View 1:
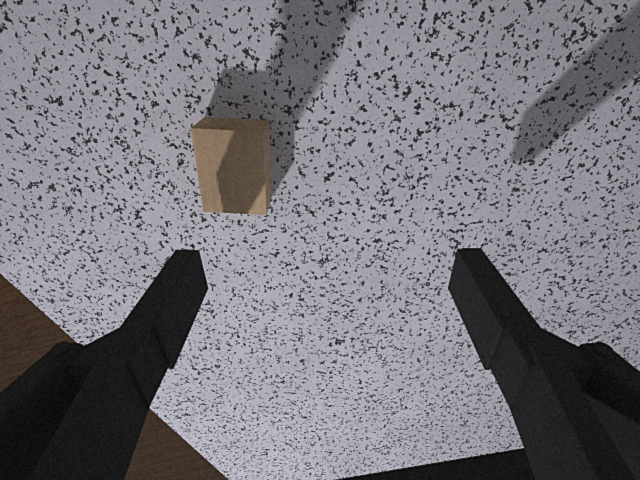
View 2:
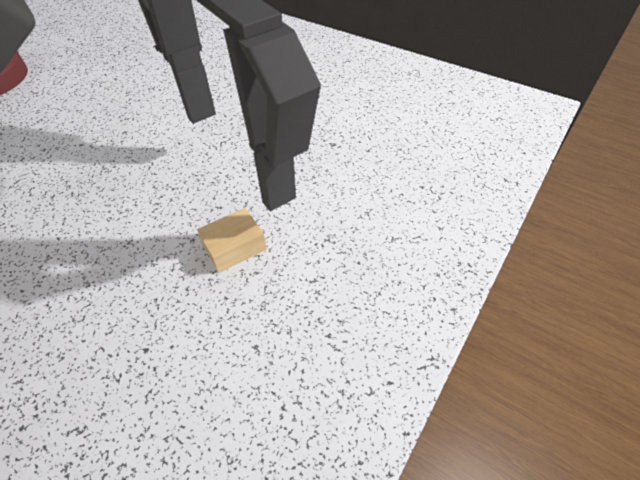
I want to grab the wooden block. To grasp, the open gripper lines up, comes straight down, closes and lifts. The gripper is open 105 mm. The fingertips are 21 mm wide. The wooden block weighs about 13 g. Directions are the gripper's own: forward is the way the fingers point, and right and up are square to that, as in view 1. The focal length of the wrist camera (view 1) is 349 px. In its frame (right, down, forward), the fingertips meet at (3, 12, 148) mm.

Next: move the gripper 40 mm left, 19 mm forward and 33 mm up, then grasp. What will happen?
The fingers miss it, and close on air.

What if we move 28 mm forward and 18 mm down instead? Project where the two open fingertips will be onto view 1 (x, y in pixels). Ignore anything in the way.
(226, 263) and (428, 263)

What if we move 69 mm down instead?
(228, 372) and (426, 372)

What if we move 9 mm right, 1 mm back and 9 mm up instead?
(221, 254) and (479, 253)

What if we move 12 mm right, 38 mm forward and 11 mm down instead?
(250, 242) and (448, 241)

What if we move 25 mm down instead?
(214, 312) and (441, 312)

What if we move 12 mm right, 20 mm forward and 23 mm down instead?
(248, 282) and (455, 281)
